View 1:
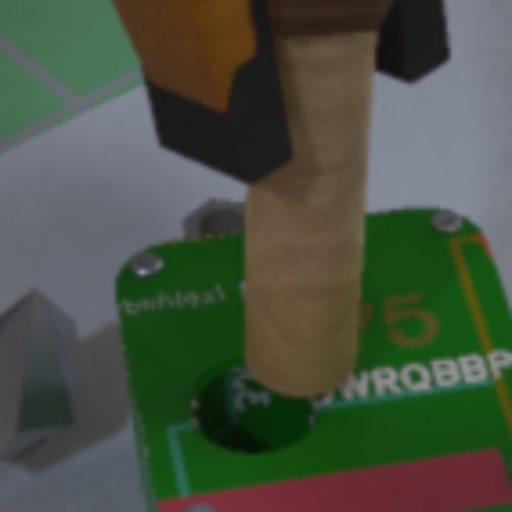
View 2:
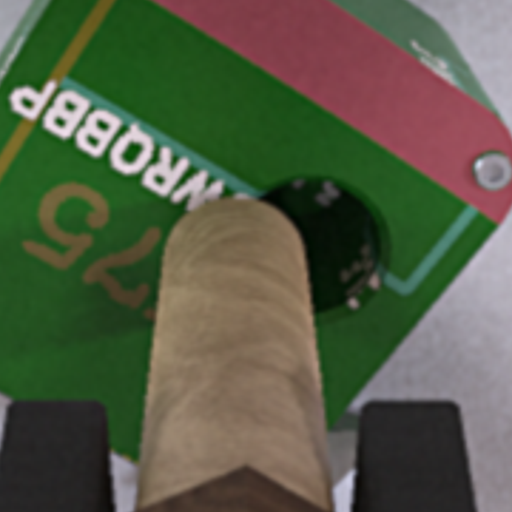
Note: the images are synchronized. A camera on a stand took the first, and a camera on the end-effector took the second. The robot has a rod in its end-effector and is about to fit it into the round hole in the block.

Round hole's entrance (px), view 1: [255, 403]
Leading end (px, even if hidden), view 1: [300, 365]
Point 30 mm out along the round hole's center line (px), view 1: [243, 244]
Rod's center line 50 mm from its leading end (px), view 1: [310, 87]
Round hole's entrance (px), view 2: [307, 253]
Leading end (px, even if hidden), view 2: [234, 256]
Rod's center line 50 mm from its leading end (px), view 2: [234, 485]
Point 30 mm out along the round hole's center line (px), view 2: [331, 384]
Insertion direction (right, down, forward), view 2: [-0.03, -0.59, 0.81]
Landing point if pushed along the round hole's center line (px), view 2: [233, 249]
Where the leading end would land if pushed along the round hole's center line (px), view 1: [300, 374]

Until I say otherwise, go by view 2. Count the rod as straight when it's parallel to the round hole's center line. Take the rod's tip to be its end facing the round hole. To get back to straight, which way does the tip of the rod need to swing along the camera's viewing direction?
Toward the camera

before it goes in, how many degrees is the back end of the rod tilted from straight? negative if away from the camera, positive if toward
+3.6°

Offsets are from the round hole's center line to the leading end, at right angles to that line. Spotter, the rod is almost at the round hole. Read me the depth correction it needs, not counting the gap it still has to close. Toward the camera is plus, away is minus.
-2 mm

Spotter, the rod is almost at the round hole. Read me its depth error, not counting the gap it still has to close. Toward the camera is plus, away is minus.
+2 mm

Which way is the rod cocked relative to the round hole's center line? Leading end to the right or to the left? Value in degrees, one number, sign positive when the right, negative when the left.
+1.2

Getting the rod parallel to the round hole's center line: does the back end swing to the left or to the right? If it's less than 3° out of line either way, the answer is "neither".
neither

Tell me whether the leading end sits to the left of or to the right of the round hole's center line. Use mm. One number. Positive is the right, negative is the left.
-9

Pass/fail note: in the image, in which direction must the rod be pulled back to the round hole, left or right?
Right
